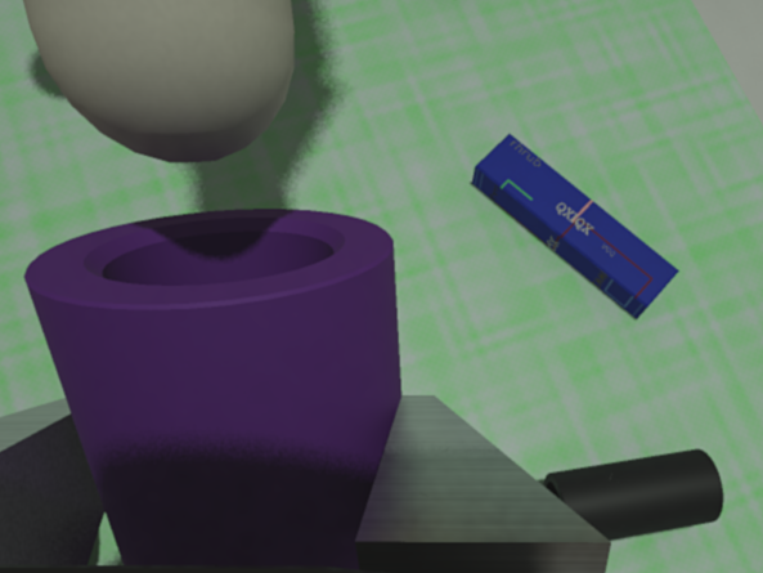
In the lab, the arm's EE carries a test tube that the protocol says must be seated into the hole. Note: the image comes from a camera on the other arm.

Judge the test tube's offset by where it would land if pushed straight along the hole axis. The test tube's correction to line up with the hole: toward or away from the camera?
Toward

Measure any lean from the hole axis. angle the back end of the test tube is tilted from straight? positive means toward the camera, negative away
-6°

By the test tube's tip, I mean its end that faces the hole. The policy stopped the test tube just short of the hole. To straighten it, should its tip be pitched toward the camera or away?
Its tip should be pitched away from the camera.

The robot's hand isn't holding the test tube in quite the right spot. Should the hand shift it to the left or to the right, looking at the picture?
It should shift it to the right.

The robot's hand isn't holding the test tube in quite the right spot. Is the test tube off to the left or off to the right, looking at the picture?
It's off to the left.
